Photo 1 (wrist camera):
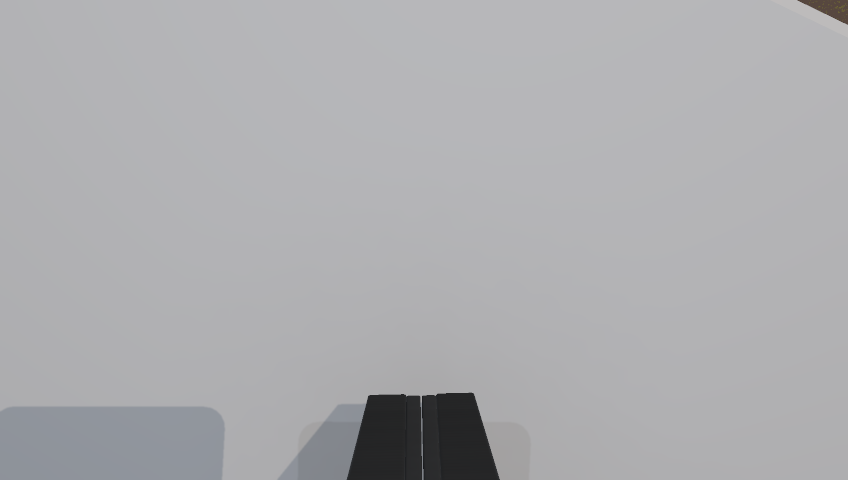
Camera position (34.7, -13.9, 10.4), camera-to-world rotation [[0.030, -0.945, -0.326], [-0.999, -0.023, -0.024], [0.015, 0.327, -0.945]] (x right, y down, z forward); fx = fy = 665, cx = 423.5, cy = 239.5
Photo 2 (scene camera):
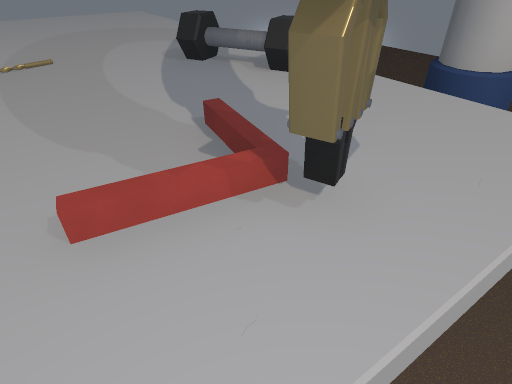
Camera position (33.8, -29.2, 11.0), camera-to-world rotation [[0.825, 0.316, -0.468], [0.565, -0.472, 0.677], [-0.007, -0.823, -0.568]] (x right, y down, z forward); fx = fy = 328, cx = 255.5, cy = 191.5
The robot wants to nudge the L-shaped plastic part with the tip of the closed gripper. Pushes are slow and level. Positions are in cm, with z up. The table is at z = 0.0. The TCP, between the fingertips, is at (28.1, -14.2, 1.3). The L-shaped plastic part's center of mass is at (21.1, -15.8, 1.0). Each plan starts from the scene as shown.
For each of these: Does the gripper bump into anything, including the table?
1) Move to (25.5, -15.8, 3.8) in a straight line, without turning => No.
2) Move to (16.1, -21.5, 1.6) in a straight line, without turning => Yes.
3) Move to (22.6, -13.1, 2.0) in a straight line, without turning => Yes.
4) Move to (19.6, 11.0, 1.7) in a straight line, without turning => No.
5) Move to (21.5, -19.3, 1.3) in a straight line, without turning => Yes.
